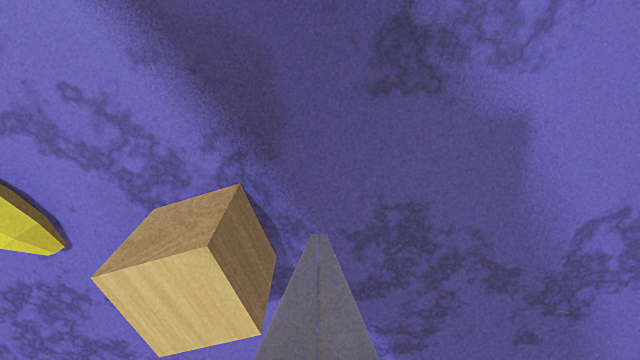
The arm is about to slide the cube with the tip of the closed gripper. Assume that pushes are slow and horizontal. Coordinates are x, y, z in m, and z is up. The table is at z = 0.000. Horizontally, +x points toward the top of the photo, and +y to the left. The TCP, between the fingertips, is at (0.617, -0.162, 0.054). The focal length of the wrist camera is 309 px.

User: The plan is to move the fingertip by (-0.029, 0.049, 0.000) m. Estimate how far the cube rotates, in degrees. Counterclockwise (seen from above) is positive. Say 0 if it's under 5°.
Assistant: 0

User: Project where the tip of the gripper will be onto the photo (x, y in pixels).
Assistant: (217, 285)

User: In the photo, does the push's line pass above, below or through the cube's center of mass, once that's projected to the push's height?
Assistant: Through it
